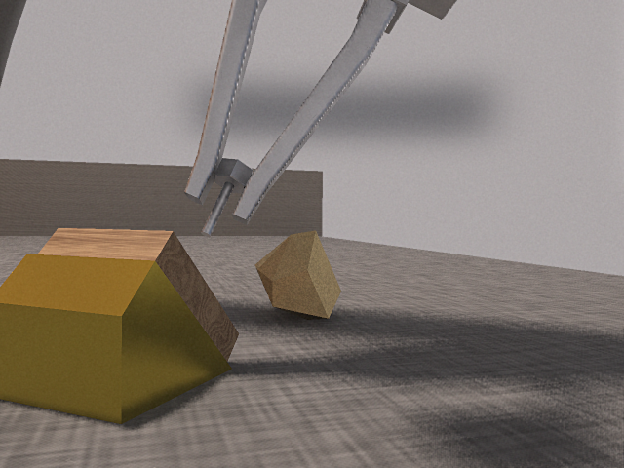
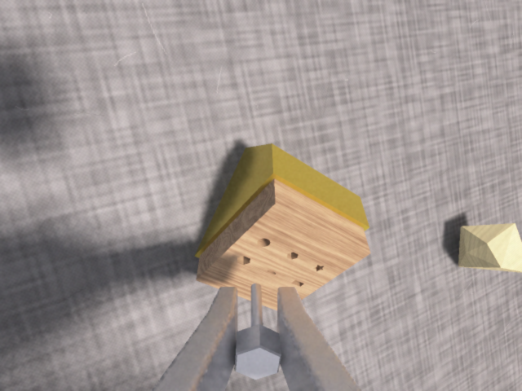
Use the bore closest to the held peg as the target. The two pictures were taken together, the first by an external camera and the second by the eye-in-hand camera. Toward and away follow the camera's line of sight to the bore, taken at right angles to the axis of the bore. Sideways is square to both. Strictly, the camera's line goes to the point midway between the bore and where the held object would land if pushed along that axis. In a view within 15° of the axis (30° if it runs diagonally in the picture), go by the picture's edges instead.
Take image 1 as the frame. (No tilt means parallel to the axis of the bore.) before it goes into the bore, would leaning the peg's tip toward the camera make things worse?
no
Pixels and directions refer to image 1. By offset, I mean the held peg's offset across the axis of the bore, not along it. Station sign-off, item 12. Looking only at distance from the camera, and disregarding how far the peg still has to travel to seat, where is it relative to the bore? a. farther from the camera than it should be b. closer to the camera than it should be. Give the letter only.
a
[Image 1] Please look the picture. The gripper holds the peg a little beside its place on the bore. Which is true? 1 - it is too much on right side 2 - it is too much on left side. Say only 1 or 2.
1
